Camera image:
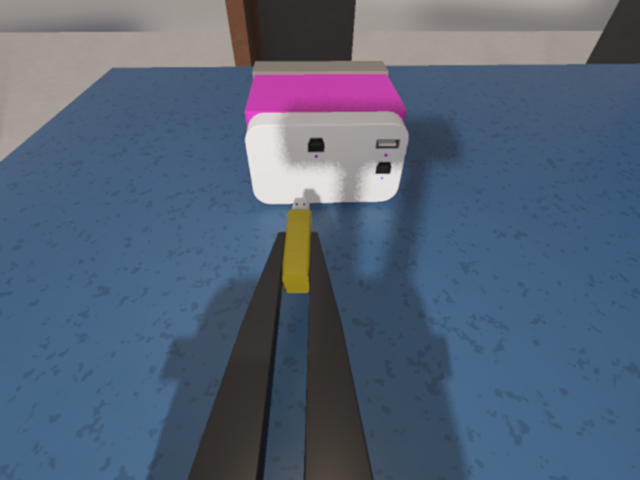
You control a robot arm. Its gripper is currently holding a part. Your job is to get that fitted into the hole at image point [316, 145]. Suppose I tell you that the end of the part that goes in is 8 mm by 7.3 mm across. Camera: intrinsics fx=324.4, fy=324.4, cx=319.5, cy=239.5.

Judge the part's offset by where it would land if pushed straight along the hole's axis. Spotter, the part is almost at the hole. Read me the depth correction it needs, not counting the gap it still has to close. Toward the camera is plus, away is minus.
+12.3 mm

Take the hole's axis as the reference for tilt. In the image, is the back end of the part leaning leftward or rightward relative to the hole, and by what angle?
Leftward, 2.9°

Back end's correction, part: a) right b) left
a

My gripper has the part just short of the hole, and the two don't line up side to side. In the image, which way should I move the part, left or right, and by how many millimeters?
Right, 9.2 mm

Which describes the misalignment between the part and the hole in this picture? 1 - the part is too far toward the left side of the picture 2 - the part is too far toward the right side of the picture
1
